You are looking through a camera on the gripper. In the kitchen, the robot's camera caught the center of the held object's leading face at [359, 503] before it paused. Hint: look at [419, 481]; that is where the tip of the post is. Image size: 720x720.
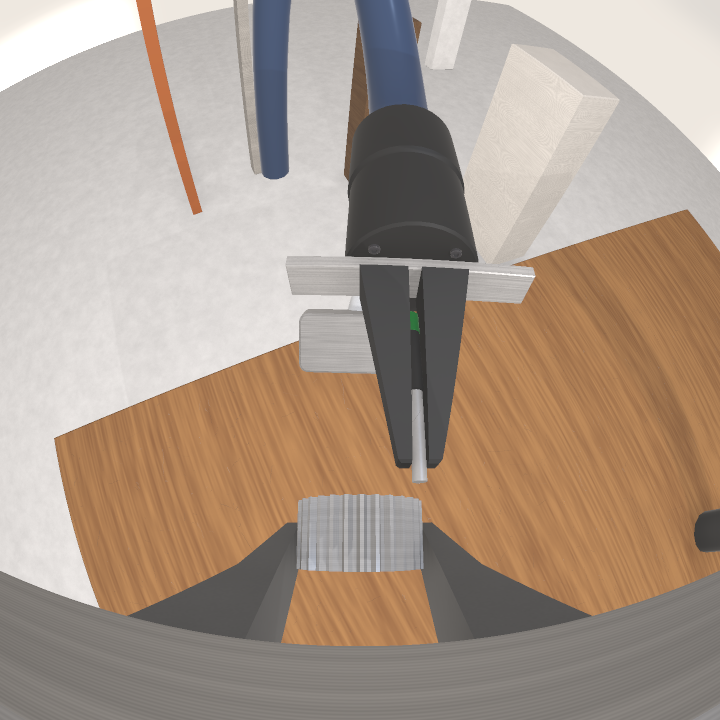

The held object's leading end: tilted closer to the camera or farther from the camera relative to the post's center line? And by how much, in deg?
farther, 0.2 deg
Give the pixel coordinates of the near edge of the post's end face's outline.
[420, 480]
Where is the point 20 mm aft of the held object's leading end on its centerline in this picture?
[359, 561]
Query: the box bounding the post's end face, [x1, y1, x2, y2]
[412, 480, 427, 483]
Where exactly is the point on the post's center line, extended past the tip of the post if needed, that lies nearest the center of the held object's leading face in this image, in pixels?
[420, 502]
